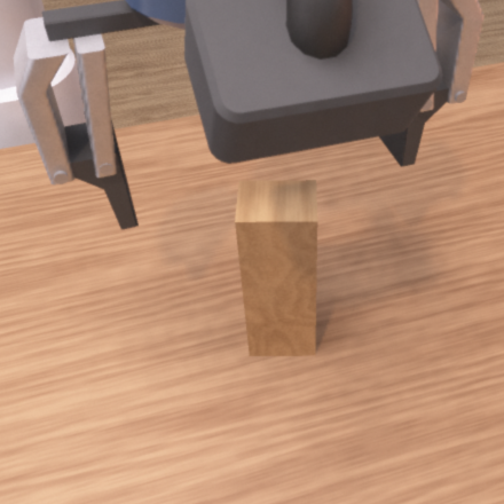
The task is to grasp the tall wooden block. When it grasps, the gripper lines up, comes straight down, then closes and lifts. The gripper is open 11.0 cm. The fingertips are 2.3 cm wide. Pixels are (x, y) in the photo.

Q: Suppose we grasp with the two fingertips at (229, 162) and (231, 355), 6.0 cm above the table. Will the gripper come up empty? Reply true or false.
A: false
